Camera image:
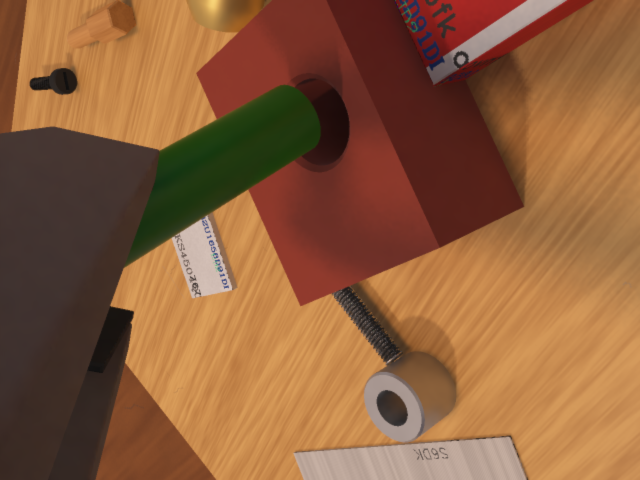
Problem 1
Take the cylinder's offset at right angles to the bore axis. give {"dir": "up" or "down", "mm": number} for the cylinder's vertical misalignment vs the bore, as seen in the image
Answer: {"dir": "up", "mm": 1.8}
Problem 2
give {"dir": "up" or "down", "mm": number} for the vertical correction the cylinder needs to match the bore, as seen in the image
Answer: {"dir": "down", "mm": 1.8}
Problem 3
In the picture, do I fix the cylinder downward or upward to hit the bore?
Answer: Fix it downward in the picture.
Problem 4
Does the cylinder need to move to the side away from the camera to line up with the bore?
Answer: Yes
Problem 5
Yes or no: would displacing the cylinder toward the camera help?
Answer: No
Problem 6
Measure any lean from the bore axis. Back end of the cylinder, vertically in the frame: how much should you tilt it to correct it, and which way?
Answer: 14°, up
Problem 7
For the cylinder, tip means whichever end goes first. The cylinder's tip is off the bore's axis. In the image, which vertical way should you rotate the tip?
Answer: Down
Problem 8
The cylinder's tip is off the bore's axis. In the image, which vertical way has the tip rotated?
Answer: Up
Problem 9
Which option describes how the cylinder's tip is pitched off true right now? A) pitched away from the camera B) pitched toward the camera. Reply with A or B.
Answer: B
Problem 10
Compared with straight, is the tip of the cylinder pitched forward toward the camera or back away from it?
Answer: The tip is pitched forward toward the camera.
